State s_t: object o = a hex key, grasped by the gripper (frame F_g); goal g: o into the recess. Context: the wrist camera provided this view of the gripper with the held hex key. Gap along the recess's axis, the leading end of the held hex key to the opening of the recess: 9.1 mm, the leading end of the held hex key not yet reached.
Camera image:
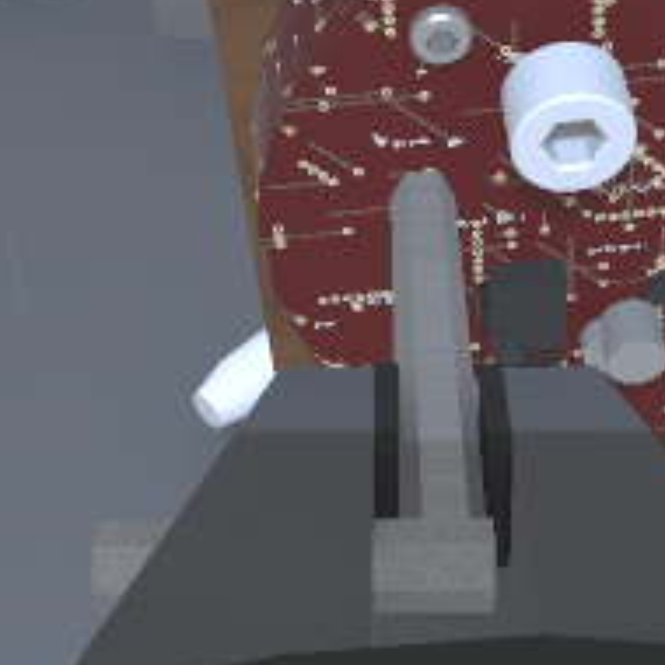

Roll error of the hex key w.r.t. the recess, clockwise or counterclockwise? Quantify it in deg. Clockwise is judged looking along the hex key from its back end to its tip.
clockwise, 5°

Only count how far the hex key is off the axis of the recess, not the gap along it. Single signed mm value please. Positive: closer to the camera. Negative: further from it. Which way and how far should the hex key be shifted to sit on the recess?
-5

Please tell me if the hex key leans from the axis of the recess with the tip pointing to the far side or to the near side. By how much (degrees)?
far side, 21°

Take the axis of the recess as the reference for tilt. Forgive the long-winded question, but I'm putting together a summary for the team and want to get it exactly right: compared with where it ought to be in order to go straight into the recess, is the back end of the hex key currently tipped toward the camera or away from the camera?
Toward

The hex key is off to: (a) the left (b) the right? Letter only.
a

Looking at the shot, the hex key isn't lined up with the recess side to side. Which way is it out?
Left
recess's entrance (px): [574, 146]
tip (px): [422, 195]
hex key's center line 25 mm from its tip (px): [429, 297]
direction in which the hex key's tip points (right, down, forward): [-0.01, -0.49, 0.87]
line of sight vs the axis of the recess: 42°
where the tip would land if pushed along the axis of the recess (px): [415, 137]
